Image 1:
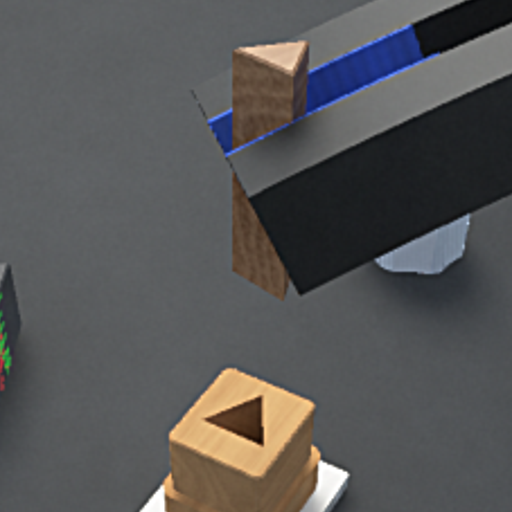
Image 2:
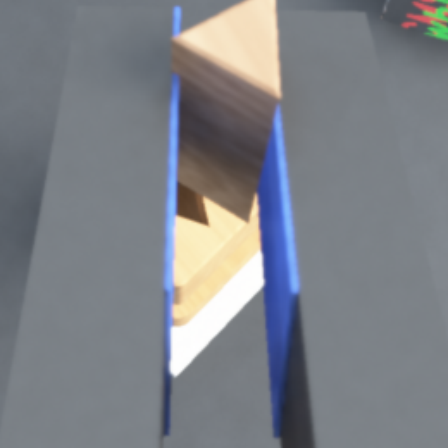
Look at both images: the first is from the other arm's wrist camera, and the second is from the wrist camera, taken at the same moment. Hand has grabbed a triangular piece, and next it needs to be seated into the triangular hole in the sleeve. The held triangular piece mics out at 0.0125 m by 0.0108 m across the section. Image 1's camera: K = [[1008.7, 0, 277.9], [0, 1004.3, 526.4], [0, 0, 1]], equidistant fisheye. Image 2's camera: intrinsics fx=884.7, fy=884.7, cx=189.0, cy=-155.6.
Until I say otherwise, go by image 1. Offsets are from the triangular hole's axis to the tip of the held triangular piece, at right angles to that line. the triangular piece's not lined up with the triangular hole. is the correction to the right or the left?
to the left
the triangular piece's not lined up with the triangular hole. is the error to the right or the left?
to the right
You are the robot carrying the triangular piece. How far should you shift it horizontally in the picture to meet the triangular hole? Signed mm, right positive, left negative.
-5 mm
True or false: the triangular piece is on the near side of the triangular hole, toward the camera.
False
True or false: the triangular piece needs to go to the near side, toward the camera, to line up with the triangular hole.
True
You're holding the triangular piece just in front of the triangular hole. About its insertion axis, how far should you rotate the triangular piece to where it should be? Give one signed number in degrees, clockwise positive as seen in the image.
-13.0°
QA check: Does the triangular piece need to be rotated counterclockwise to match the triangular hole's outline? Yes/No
Yes
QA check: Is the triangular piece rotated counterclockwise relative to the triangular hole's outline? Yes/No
No
